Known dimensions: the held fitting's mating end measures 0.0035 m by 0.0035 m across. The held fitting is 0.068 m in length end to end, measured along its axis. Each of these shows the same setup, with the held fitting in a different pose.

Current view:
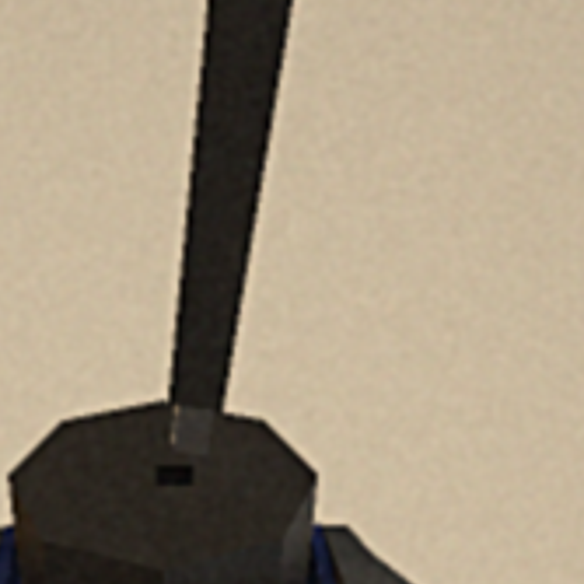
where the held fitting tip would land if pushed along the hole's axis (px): (188, 474)

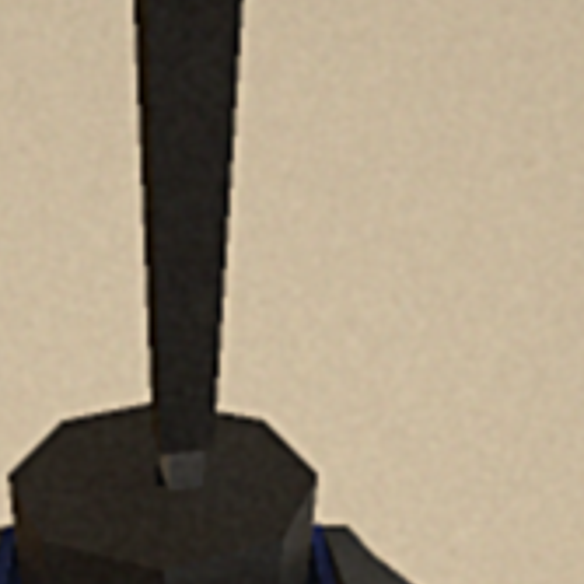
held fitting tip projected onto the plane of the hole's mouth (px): (182, 481)

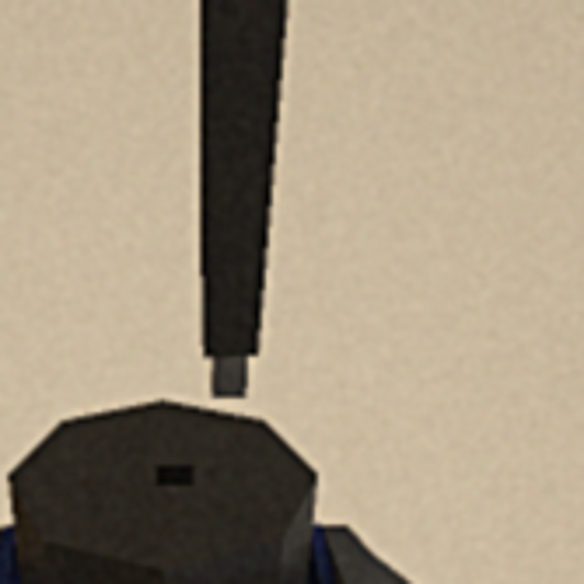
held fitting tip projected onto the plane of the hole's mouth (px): (225, 457)

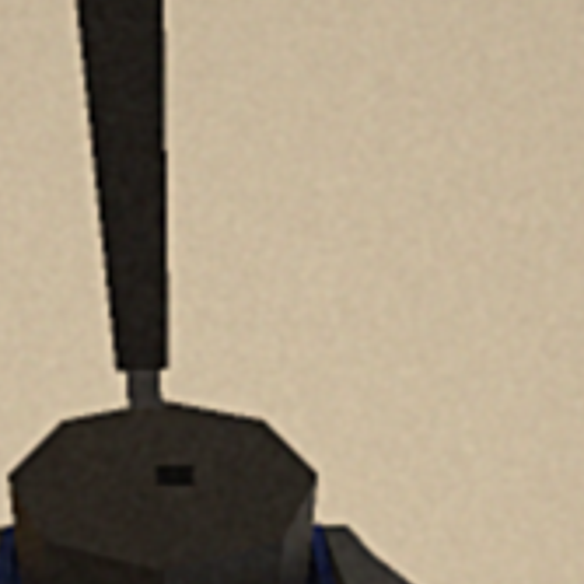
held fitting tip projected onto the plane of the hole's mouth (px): (145, 454)

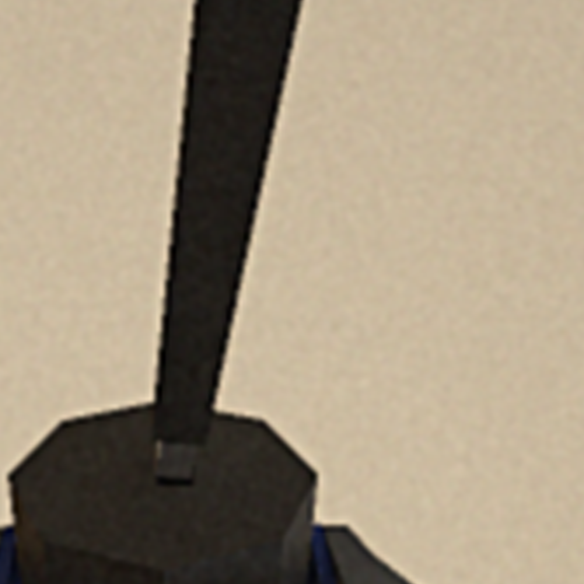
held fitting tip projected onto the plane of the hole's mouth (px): (173, 481)

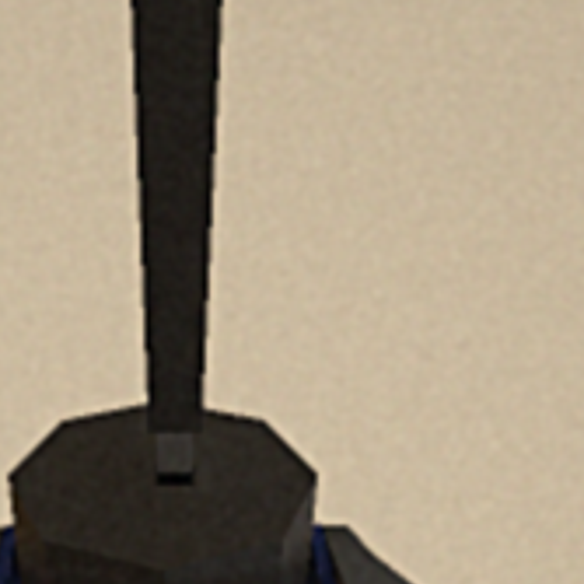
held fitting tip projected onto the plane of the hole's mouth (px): (174, 474)

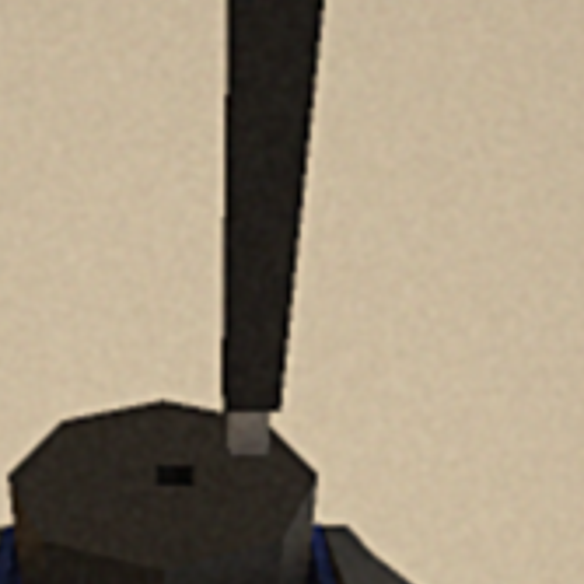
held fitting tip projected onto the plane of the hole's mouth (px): (244, 499)

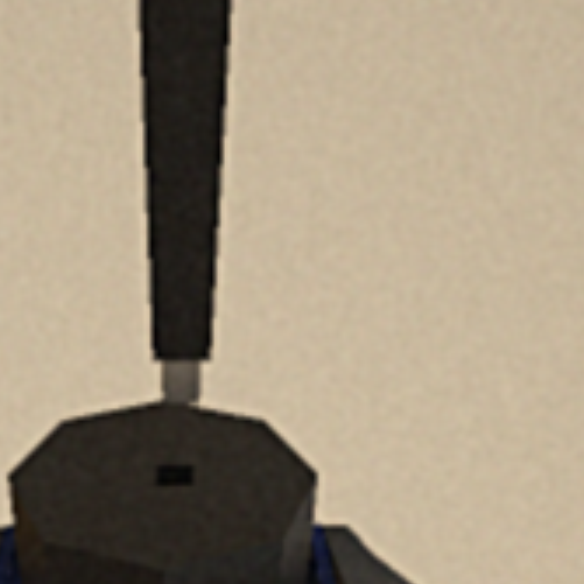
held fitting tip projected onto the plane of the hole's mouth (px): (179, 490)
